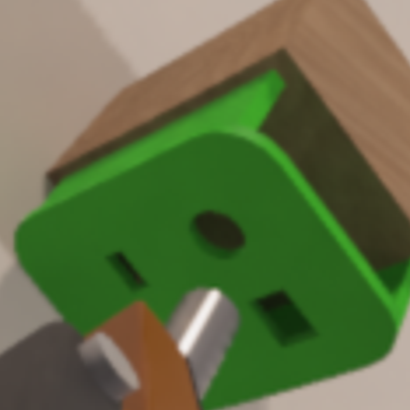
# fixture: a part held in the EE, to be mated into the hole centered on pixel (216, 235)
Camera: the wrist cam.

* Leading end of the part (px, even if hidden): [210, 312]
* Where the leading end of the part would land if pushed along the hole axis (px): [264, 221]
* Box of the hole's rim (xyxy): [188, 210, 245, 259]
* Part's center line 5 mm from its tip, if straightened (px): [195, 337]
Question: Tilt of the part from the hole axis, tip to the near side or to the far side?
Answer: Far side
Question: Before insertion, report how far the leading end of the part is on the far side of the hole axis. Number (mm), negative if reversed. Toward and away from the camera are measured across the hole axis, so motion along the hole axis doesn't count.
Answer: -7.0
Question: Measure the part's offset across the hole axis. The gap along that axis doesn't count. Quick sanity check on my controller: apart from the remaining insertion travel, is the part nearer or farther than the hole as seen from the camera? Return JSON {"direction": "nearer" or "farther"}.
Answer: {"direction": "nearer"}
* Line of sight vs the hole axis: 44 deg
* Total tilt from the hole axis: 7 deg
